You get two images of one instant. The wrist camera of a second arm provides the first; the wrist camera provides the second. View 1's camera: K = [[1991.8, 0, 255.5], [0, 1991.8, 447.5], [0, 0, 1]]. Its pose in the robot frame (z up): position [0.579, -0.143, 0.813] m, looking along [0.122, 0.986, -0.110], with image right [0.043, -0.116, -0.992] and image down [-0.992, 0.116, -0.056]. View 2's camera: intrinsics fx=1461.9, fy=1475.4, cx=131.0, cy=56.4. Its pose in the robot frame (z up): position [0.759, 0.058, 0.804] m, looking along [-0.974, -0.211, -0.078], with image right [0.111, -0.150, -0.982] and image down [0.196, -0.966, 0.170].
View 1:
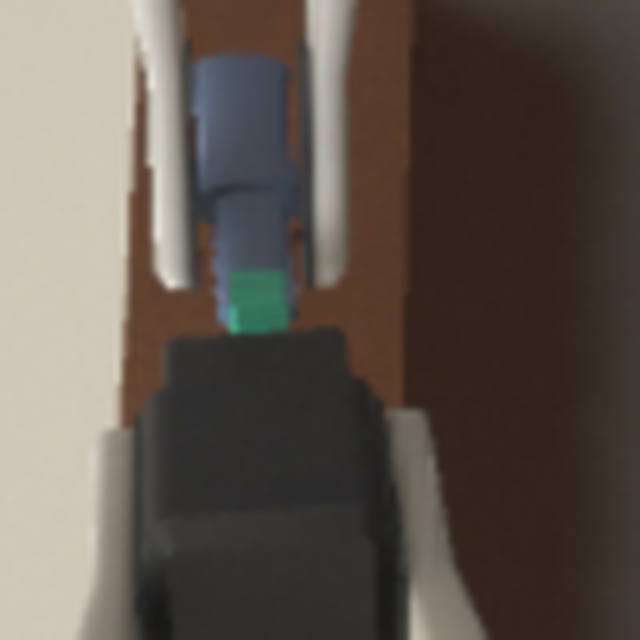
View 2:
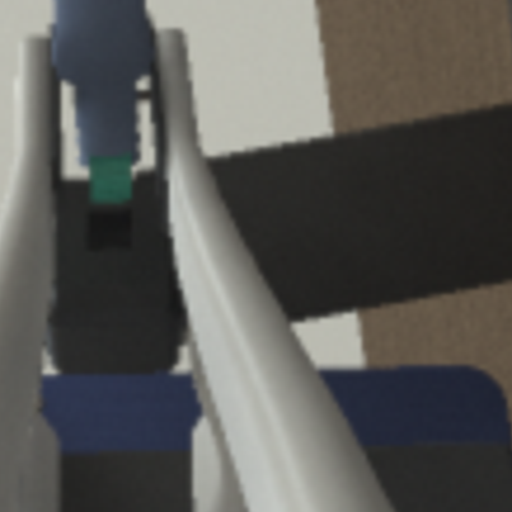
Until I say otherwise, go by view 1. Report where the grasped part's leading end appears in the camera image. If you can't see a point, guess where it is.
[261, 352]

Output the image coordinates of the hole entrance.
[259, 406]

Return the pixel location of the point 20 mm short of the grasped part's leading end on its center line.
[251, 223]

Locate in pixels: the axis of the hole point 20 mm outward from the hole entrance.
[249, 263]

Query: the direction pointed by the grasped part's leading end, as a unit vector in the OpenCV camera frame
[0.04, 0.60, -0.80]

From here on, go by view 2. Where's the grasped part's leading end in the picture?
[111, 184]

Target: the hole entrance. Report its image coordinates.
[109, 229]

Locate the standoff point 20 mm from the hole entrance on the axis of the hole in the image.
[103, 139]

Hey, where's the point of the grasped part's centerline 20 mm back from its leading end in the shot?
[104, 83]

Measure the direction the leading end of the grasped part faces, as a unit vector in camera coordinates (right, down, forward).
[0.02, 0.56, 0.83]

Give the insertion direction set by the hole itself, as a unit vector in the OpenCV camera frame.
[0.02, 0.55, 0.83]

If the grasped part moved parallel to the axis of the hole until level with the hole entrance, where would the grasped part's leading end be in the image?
[113, 220]

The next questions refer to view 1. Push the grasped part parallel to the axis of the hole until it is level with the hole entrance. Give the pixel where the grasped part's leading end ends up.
[266, 417]

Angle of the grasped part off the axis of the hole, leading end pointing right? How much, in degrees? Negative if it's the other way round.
0

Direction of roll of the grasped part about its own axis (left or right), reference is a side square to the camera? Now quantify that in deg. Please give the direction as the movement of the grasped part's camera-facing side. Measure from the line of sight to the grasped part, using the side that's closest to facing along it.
Unclear from this view: somewhere between 11 degrees left and 22 degrees right. I'd look again from closer, or from another side.

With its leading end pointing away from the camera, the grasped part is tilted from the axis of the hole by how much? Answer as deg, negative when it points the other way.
-1

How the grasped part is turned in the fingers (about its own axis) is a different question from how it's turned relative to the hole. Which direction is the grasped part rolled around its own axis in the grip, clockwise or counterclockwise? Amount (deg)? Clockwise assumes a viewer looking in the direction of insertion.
Unclear from this view: somewhere between 16 degrees clockwise and 16 degrees counterclockwise. A closer look or another angle would help.

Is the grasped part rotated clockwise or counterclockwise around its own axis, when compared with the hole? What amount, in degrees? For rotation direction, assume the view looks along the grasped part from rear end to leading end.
Unclear from this view: somewhere between 19 degrees clockwise and 13 degrees counterclockwise. A closer look or another angle would help.

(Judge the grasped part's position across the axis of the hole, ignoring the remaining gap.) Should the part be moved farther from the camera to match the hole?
No

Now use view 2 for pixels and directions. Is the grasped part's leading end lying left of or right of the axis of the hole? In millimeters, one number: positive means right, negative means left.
0.5

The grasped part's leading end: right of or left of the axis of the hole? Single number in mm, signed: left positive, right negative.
-0.5
